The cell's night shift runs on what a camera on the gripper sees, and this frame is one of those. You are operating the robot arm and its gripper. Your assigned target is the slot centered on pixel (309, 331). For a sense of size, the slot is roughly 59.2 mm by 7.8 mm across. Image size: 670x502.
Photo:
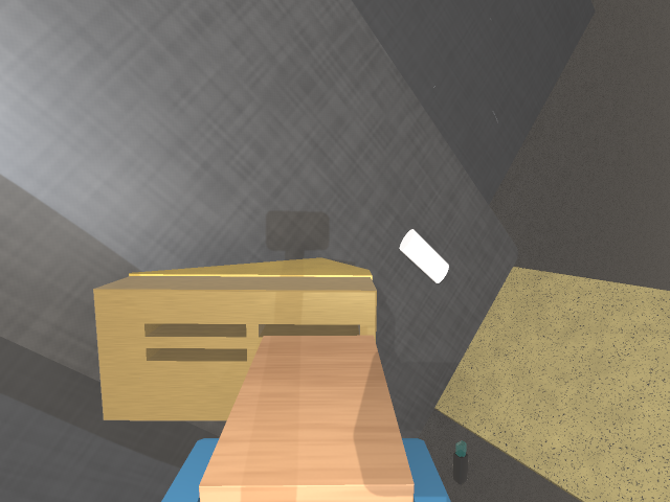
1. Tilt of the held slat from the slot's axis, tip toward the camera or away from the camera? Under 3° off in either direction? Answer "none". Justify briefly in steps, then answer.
If it were straight, the held slat would be seen about 21° from end-on
It's seen about 25° from end-on
Its back end leans 25 - 21 = 4° away from the camera, so its tip points toward the camera
Final answer: toward

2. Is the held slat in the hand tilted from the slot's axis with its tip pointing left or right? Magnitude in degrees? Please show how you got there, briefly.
Tip at x=318, y=341
50 mm back along its center line: x=314, y=396
If it were straight, that would be at x=313, y=388
The difference has a component of 2.8 px right
At about 2.55 px/mm, that's 2.8 / 2.55 = 1.1 mm
Its back end leans asin(1.1 / 50) = 1° that way, so its tip points left
Final answer: 1° left

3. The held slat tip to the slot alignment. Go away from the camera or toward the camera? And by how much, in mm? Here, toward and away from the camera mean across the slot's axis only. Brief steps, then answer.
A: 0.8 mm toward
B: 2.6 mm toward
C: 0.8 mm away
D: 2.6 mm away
Tip at x=318, y=341, slot at x=309, y=331
Gap along the axis ≈ 20.1 mm
Pushed straight in, it lands at x=320, y=328
Its miss has a component of 4.3 px toward the camera
Scale that way ≈ 1.66 px/mm
Offset = 4.3 / 1.66 = 2.6 mm
Final answer: D
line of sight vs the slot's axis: 20°
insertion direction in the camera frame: [0.00, -0.12, 0.99]
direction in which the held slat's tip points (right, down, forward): [-0.01, -0.19, 0.98]
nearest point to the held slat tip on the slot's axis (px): x=306, y=344
